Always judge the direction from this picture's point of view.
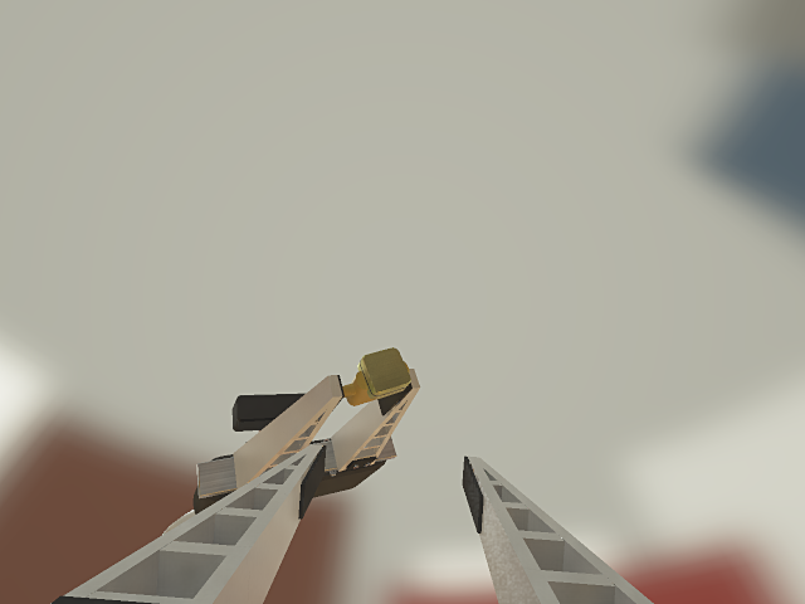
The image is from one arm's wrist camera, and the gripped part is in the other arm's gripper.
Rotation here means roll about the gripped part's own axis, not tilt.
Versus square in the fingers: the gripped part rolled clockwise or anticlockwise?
anticlockwise
